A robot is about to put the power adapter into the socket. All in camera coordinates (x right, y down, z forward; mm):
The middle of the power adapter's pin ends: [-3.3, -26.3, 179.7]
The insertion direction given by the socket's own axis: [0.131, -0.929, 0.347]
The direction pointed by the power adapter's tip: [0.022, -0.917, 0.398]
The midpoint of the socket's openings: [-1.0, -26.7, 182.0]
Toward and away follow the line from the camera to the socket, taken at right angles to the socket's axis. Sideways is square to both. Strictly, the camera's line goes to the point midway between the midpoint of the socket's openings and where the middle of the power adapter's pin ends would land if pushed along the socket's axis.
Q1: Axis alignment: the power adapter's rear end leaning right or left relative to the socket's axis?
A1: right
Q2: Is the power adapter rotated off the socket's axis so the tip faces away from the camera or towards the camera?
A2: away
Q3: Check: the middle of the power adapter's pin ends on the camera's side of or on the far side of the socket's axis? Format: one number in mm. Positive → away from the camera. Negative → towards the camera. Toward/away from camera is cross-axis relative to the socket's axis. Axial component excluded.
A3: -1.8
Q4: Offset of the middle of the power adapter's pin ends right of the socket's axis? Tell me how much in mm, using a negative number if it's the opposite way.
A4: -2.3
